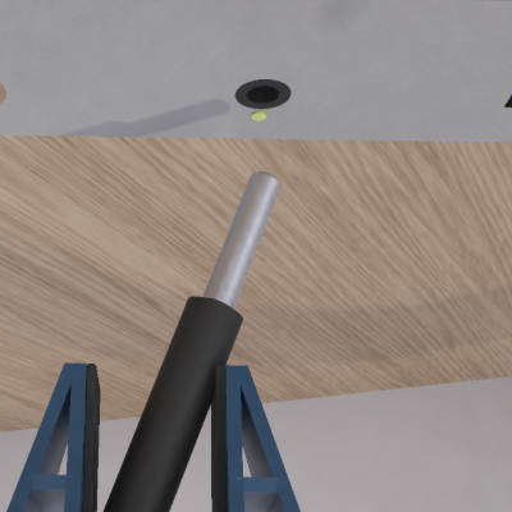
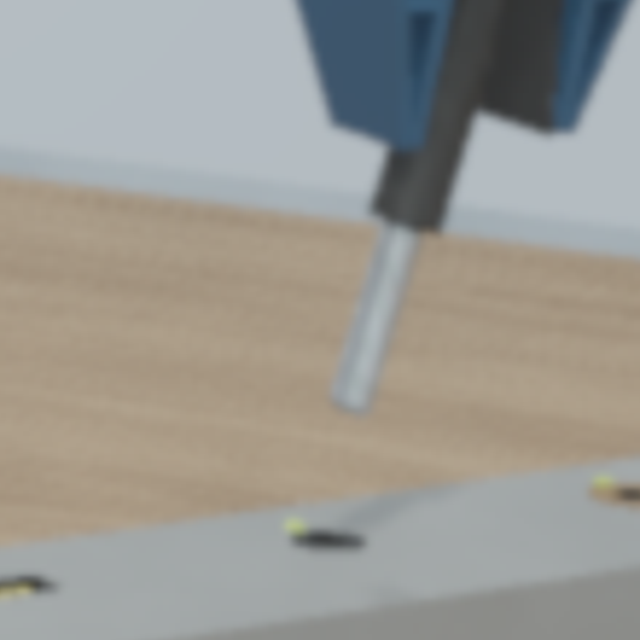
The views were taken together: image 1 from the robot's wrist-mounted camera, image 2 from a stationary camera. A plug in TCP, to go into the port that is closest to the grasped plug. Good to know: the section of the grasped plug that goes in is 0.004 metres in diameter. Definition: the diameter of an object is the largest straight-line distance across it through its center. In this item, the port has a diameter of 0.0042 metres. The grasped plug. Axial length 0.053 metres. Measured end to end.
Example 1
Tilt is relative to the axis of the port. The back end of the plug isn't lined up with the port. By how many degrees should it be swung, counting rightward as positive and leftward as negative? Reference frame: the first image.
+21°

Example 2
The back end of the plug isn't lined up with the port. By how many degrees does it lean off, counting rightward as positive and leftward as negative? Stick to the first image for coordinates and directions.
-21°

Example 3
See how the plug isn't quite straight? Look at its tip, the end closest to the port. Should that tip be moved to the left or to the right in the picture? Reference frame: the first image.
Left

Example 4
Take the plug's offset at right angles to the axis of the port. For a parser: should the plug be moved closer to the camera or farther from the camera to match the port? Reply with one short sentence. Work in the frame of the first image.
It should be moved farther from the camera.
